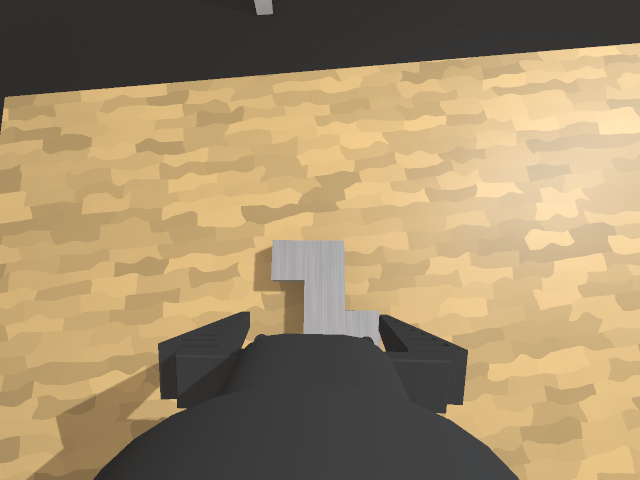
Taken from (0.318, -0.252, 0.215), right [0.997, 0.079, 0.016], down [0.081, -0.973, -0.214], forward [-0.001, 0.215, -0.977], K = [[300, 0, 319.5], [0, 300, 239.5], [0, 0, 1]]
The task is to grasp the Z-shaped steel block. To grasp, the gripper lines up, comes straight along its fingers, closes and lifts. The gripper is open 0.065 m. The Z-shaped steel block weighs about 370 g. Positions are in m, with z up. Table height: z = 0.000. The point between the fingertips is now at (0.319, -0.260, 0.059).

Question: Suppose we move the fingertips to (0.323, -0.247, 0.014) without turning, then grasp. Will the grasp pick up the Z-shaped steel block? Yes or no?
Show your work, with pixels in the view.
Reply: Open fingertips: (272, 297) and (371, 299)
Their height above the table: 0.014 m
Way in: clear.
The fingers overlap it by 0.003 m from their tips.
Width at the pads: 0.026 m
Once gripped, the pads press on it head-on.
Weight: about 370 g
Center of mass: (324, 295)
The pads can hold that.
Answer: Yes

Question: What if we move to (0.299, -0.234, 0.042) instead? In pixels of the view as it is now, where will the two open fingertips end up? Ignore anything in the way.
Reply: (228, 269) and (341, 272)

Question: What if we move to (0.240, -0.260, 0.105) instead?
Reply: (1, 307) and (186, 311)

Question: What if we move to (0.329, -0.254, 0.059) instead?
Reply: (271, 310) and (399, 313)

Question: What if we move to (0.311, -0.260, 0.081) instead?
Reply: (222, 320) and (372, 323)

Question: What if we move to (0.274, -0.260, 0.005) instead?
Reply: (201, 310) and (297, 312)

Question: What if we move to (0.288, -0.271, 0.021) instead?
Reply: (211, 331) and (316, 333)
